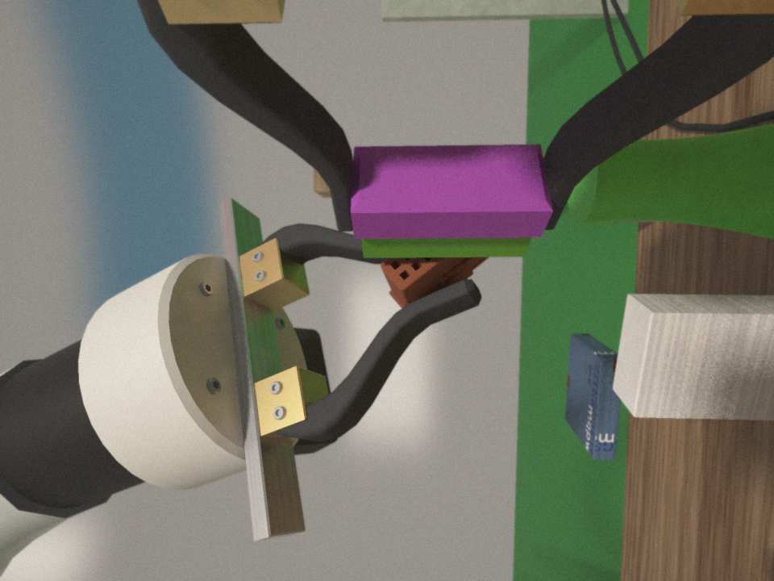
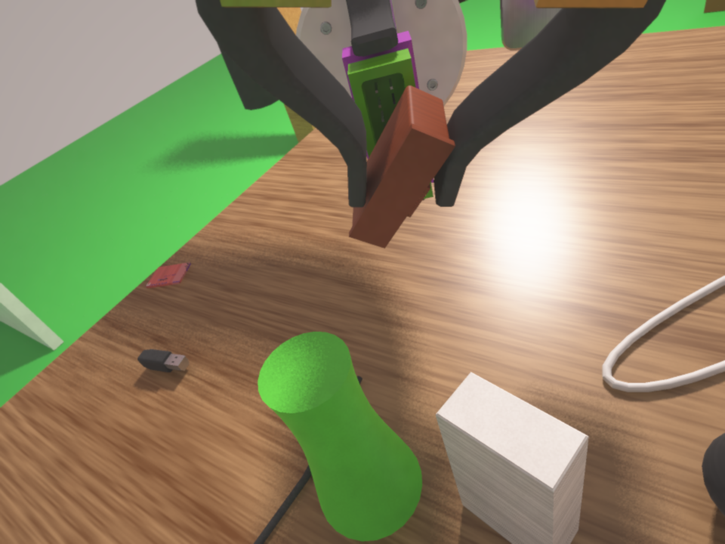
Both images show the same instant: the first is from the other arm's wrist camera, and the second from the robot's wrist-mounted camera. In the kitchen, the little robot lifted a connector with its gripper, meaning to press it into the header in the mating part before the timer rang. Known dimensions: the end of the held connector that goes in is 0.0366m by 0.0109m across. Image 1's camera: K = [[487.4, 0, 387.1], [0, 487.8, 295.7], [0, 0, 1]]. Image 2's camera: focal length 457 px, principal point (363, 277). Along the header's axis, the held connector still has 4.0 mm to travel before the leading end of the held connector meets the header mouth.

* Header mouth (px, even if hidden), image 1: (441, 230)
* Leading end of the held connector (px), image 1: (440, 238)
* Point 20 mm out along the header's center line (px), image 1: (436, 267)
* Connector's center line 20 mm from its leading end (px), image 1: (445, 268)
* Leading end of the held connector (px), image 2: (394, 147)
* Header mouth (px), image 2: (394, 141)
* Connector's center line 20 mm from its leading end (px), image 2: (396, 192)
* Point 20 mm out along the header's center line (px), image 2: (399, 173)
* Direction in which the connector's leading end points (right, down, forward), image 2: [0.02, -0.77, 0.64]
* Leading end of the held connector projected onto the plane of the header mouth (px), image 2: (394, 141)
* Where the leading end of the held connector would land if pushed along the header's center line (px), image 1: (441, 230)
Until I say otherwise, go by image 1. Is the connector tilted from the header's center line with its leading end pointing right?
No
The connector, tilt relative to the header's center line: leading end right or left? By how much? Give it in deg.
Left, 8°
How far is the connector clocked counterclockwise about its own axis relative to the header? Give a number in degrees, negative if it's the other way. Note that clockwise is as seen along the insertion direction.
-37
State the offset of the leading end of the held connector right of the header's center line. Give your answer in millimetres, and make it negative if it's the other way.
0
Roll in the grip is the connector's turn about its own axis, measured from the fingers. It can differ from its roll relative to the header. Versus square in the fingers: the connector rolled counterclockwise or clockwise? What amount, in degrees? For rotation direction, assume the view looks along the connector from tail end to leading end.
Clockwise, 23°
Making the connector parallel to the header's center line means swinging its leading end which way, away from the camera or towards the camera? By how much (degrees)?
Away, 6°
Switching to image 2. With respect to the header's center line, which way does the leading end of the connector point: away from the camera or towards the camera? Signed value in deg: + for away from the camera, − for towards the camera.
-9
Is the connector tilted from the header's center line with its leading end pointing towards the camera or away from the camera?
Towards
